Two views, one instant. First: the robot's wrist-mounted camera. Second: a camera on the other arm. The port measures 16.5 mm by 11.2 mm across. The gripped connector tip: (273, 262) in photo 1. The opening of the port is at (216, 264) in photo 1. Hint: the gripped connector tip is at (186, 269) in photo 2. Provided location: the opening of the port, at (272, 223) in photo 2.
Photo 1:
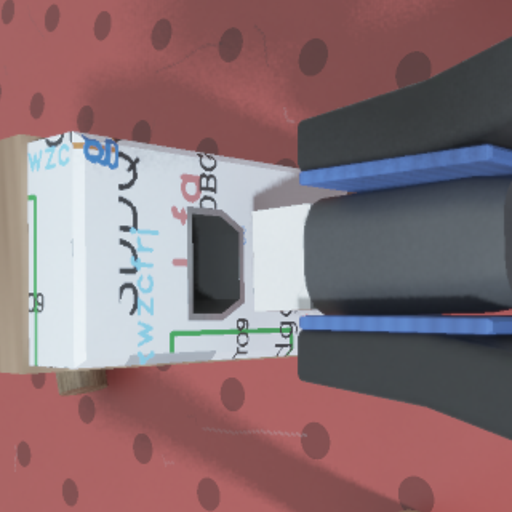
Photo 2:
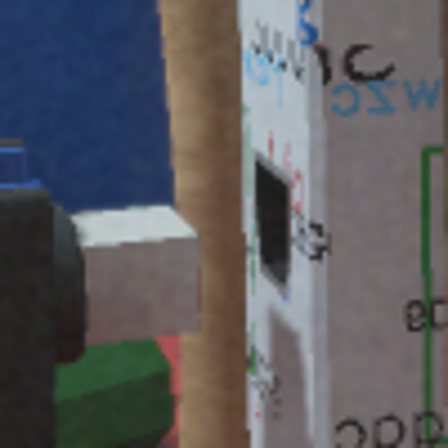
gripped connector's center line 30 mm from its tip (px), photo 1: (438, 248)
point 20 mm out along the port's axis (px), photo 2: (80, 238)
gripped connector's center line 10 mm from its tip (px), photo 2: (90, 279)
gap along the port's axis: 9.2 mm
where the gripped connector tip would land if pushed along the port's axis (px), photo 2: (273, 262)
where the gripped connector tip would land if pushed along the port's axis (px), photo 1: (233, 265)

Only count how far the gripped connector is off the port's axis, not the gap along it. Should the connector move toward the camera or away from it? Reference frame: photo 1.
toward

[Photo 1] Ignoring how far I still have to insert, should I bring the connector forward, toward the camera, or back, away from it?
I should bring it forward.

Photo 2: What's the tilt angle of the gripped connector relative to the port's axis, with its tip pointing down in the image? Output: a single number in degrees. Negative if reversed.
-1
